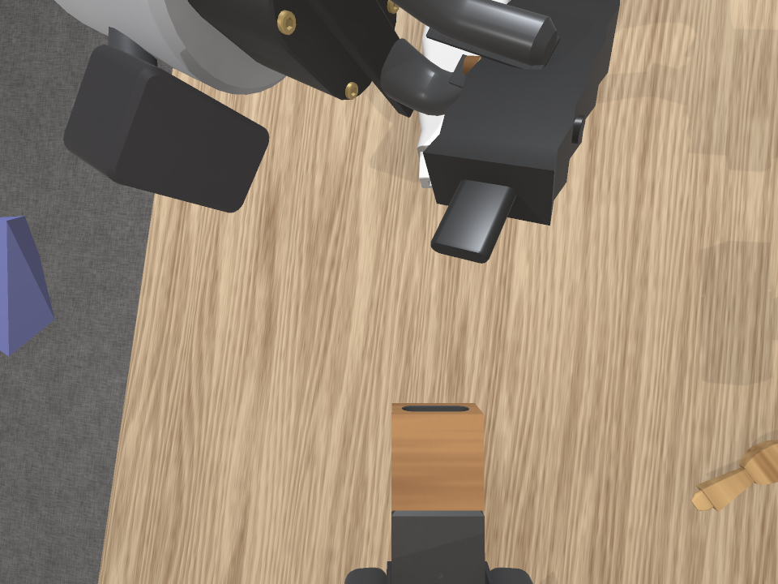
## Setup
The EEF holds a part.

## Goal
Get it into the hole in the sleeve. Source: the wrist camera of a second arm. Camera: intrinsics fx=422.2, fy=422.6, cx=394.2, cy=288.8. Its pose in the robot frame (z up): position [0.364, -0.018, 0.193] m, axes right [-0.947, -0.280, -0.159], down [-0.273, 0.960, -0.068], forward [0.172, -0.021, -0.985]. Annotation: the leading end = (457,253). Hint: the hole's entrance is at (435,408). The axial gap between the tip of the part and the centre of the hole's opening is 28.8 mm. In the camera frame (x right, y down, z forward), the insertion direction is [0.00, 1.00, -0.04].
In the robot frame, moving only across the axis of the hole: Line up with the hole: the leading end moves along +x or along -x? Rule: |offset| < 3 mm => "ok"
+x
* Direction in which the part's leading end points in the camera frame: [-0.42, 0.83, -0.35]
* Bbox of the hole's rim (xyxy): [403, 405, 468, 411]
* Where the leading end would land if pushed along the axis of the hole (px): (458,410)

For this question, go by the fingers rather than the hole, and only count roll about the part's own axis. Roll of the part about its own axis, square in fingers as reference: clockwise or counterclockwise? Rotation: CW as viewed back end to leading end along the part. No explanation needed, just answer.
Clockwise

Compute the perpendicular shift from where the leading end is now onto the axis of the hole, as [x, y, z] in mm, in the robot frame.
[4.1, 1.2, -0.7]

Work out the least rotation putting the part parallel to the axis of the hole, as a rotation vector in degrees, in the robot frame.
[-22, -6, 22]

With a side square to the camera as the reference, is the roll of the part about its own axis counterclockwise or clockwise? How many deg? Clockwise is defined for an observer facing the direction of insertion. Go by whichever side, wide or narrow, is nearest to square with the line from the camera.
Clockwise, 21°

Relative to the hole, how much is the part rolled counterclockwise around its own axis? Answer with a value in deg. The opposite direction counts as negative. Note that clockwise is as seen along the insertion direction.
-21
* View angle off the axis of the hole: 76°

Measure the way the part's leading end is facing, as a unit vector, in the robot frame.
[0.11, 0.93, 0.36]
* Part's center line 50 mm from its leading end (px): (540,75)

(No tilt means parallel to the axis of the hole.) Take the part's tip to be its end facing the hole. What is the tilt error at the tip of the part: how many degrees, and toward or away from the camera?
24° toward the camera

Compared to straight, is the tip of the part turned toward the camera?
Yes
